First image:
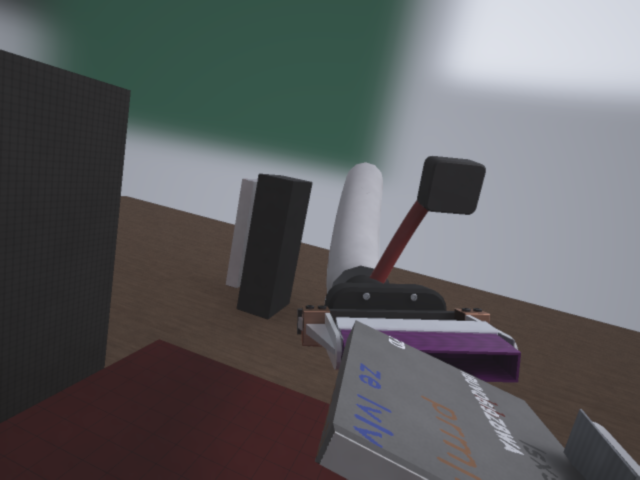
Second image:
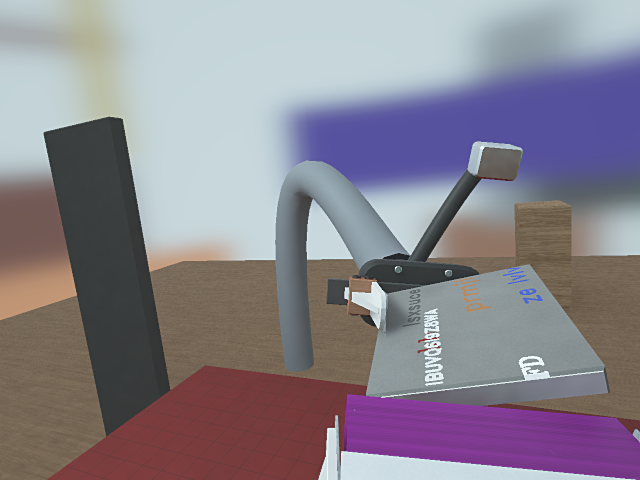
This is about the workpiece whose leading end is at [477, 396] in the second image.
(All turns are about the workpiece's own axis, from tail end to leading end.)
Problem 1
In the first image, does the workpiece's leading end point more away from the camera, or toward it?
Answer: away

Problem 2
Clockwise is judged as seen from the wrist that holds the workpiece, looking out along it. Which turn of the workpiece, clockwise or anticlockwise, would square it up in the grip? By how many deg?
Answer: anticlockwise, 22 degrees
